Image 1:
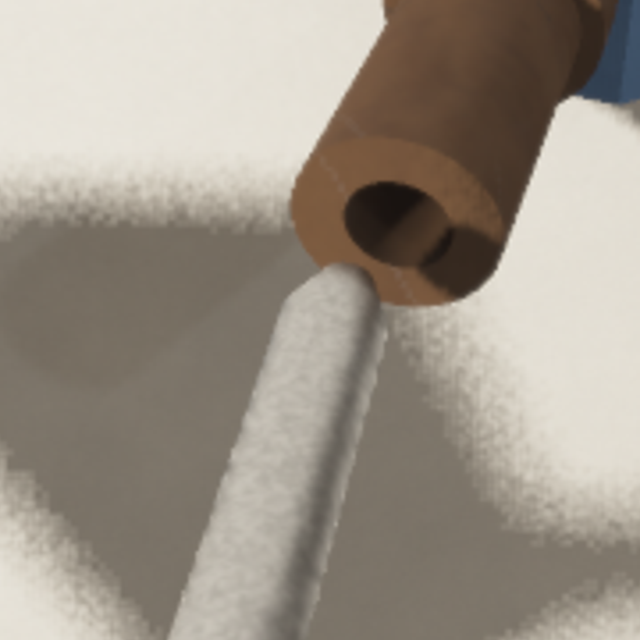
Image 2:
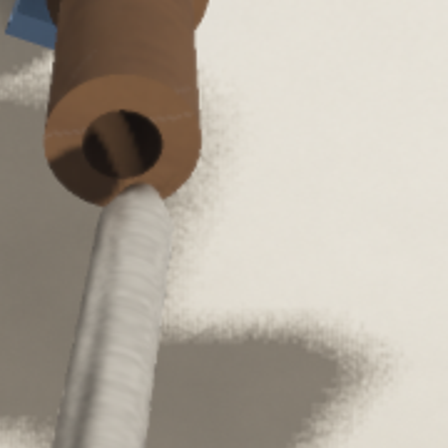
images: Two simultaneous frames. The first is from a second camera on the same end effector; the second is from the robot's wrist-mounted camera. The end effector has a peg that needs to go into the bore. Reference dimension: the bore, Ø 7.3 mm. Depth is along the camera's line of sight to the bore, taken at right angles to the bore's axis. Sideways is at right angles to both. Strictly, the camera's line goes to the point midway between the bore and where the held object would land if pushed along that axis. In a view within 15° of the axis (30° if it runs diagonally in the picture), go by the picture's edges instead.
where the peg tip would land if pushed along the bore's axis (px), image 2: (141, 141)
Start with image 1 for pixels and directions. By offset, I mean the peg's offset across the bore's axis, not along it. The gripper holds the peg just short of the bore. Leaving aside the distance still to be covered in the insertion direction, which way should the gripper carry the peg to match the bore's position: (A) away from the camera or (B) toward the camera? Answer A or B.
A
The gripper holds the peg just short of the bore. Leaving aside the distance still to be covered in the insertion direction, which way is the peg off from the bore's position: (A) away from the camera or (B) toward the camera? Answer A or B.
B
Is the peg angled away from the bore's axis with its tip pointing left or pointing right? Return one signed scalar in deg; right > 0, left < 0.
-6
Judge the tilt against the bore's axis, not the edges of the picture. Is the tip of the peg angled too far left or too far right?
Too far left
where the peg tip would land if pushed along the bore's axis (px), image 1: (384, 206)
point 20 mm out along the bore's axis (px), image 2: (117, 290)
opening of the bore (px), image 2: (122, 145)
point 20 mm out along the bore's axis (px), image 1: (307, 420)
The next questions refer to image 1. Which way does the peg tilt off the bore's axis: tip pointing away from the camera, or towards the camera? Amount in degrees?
towards, 3°
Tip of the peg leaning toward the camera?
Yes
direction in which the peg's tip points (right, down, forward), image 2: [0.15, -0.74, 0.66]
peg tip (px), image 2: (140, 197)
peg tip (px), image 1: (347, 281)
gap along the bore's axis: 9 mm
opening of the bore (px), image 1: (398, 225)
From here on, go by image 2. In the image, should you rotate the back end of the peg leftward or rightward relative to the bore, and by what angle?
Rightward, 6°
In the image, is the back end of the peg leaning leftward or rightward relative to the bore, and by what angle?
Leftward, 6°
